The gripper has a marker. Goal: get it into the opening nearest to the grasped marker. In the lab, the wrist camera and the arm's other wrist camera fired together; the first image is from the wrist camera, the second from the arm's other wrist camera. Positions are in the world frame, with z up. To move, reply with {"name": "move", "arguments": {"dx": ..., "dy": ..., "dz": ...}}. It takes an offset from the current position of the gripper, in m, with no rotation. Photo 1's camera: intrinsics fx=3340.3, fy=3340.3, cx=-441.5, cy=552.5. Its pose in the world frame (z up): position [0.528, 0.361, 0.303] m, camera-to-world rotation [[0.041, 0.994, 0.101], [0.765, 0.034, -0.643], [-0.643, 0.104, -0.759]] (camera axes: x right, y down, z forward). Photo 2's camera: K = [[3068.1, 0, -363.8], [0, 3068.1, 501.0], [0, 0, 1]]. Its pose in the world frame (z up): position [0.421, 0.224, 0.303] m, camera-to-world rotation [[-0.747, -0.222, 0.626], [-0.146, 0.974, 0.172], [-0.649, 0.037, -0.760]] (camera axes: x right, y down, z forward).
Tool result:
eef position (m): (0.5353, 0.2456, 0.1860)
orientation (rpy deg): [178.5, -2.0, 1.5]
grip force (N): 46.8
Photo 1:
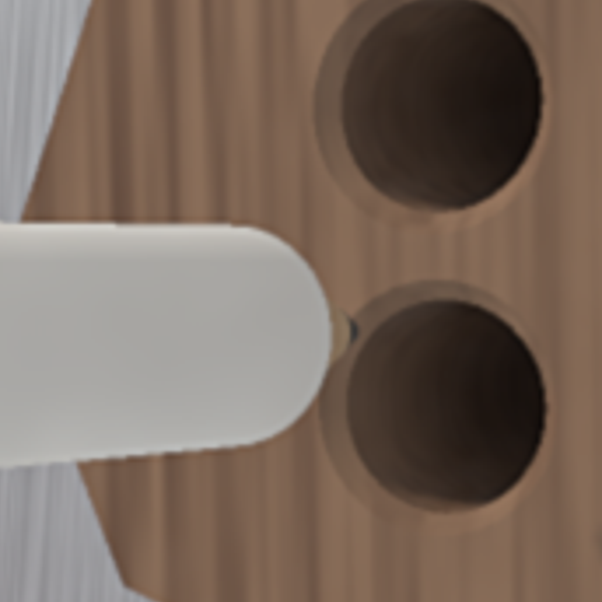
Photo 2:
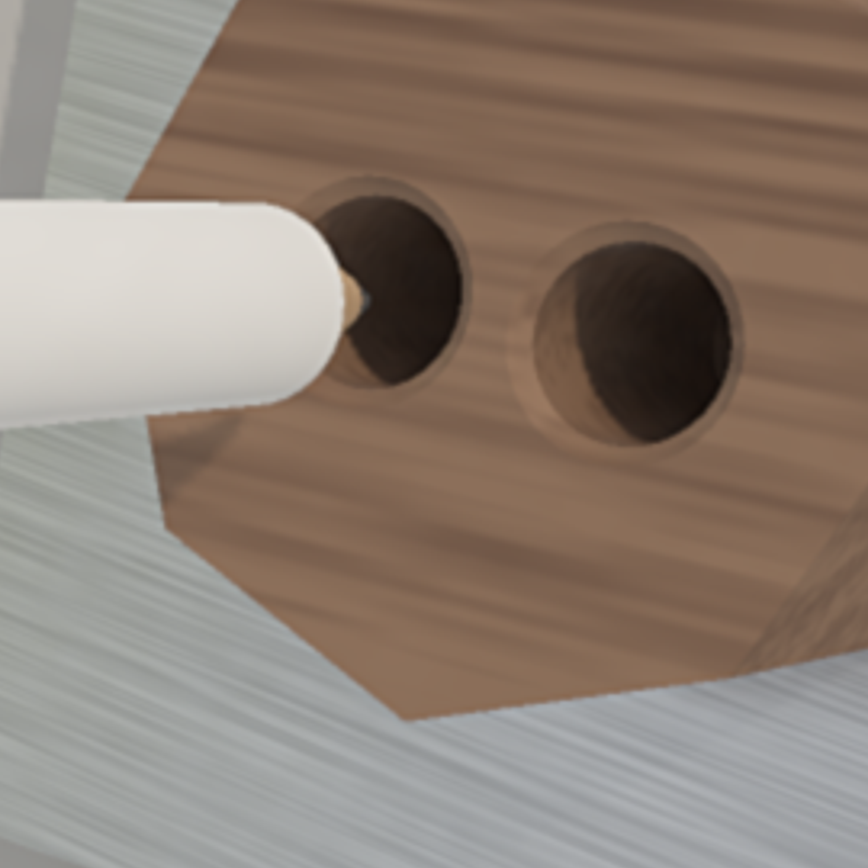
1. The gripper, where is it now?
(0.5353, 0.2456, 0.1860)
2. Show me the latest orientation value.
[178.5, -2.0, 1.5]
